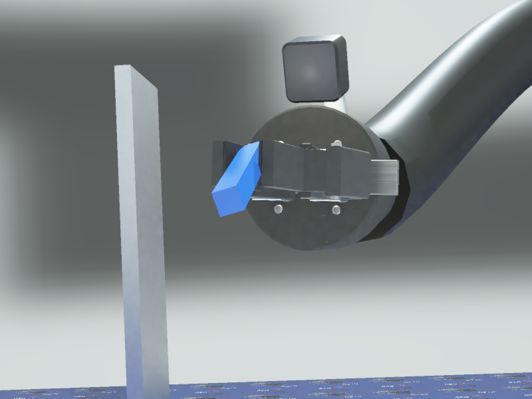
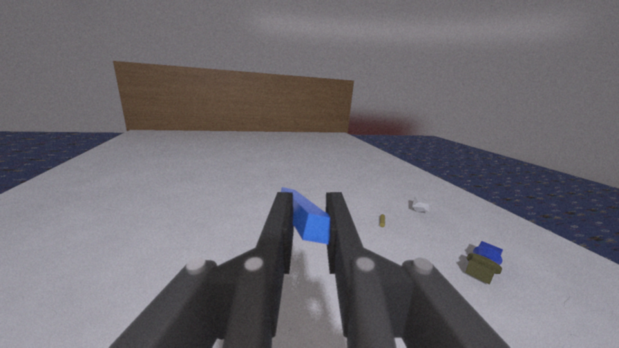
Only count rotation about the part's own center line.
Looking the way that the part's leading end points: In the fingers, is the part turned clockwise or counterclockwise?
clockwise
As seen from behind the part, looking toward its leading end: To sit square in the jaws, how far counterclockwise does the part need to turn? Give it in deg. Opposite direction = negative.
14
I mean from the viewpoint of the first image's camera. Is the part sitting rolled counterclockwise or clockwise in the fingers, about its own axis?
counterclockwise
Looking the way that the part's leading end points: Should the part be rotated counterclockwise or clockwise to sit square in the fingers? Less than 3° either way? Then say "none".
counterclockwise
